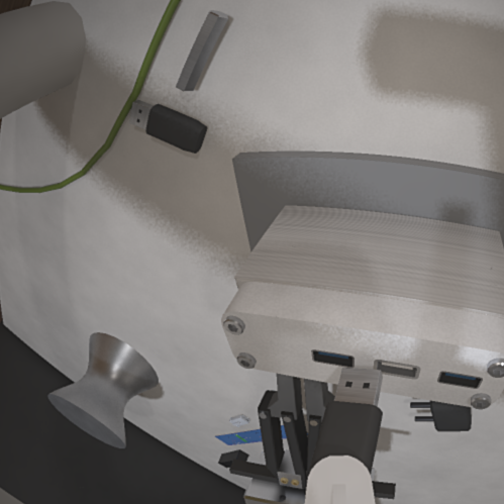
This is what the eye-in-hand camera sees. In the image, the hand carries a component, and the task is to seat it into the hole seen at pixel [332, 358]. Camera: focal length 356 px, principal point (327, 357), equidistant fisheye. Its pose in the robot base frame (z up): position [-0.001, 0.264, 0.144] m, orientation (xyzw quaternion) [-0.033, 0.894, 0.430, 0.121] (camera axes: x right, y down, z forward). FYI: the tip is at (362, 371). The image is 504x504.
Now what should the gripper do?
Swing the component's rear end 8° toward the camera, pivoting on its tip. Roll it 12° clockwise, as seen from its rear end. Move the component 0.0099 m left and 0.0016 m away from the camera. Then slide it straight in.
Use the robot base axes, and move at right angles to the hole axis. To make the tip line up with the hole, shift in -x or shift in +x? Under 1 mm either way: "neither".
+x
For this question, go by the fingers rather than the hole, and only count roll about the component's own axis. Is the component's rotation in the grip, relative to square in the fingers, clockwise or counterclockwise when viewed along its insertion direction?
Counterclockwise
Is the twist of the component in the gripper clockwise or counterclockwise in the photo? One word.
counterclockwise
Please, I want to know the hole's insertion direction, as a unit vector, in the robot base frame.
[0.00, 0.00, -1.00]
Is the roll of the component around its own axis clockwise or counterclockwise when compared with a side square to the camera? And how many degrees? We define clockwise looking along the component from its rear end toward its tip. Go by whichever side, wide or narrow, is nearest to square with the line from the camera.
Counterclockwise, 18°
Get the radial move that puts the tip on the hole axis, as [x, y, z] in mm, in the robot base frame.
[10.1, 0.0, 0.0]
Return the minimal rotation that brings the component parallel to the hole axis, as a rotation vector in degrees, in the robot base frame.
[8, 0, 0]
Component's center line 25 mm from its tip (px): (344, 450)
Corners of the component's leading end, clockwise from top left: (342, 366), (380, 369), (383, 376), (345, 374)
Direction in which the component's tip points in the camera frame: [0.24, -0.84, 0.49]
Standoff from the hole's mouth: 0.0031 m
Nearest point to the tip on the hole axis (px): (330, 366)
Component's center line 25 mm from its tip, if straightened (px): (344, 445)
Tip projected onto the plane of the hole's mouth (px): (364, 364)
